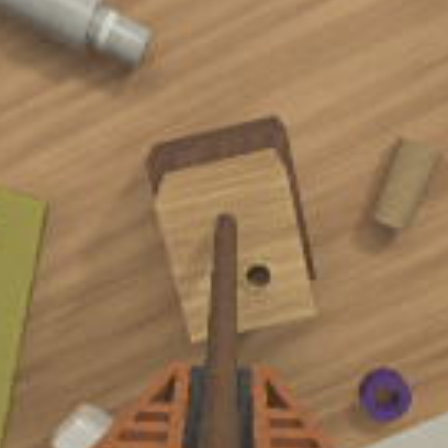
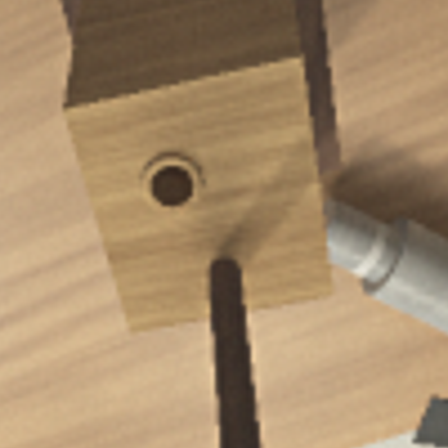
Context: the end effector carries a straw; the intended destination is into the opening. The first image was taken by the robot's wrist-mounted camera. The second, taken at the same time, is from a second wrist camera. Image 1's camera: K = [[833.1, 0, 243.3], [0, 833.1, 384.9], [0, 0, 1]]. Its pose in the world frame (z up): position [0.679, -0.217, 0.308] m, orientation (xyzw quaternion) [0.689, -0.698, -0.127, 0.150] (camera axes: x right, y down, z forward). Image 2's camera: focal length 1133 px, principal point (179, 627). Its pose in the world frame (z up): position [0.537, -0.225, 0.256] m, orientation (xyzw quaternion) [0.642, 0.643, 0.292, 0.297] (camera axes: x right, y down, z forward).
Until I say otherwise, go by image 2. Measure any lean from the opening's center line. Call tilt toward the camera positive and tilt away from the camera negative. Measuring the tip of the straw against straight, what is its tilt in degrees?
-4°

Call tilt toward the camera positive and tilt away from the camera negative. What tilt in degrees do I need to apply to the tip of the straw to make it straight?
+4°

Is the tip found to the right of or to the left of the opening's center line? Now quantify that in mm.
7.9 mm right

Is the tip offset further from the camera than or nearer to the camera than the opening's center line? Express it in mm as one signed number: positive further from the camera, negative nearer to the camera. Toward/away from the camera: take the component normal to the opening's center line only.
14.4

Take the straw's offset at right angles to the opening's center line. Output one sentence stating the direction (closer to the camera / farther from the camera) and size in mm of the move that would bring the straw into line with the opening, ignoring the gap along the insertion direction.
Move it 14.4 mm closer to the camera.
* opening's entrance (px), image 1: (258, 276)
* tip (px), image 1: (226, 223)
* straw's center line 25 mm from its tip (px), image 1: (225, 252)
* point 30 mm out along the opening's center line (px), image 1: (265, 311)
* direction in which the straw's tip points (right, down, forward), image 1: [-0.01, -0.45, 0.90]
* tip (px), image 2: (224, 272)
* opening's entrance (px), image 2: (171, 186)
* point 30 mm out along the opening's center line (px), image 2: (169, 301)
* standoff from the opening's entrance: 0.3 mm
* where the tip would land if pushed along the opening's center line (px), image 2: (224, 271)
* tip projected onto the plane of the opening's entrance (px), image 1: (226, 222)

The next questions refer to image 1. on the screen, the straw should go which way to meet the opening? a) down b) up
a

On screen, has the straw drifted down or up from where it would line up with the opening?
Up
